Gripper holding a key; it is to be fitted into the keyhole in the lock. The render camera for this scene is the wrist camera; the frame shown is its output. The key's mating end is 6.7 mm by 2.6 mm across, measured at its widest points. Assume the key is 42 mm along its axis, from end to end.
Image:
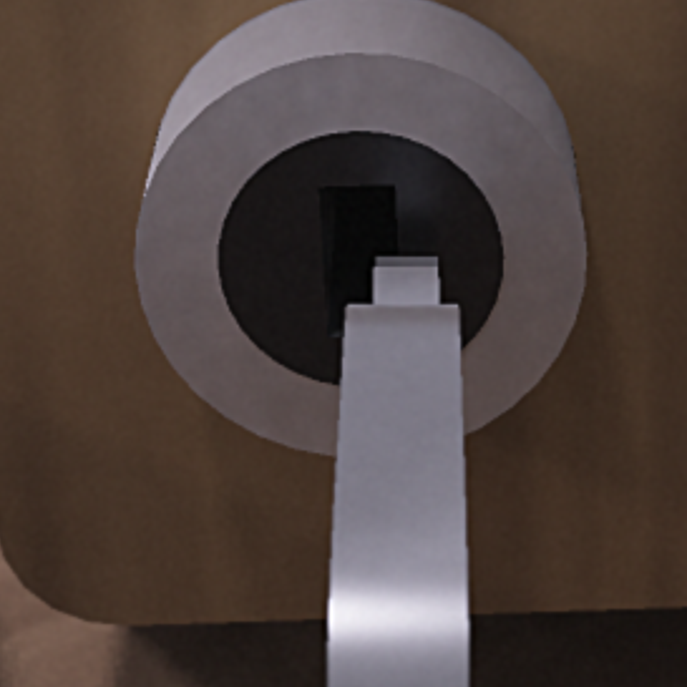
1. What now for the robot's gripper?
Turn the key 2° anticlockwise, as seen from its back end. Shift the key 2.1 mm to the left. Then push it straight in.
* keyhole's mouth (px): (360, 261)
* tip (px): (407, 277)
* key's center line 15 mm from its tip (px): (404, 473)
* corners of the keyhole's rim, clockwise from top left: (318, 186), (395, 183), (402, 334), (326, 337)
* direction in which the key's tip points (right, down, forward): [0.00, -0.30, 0.95]
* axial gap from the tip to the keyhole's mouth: 2.2 mm
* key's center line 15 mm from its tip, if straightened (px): (405, 474)
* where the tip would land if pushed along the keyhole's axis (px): (407, 253)
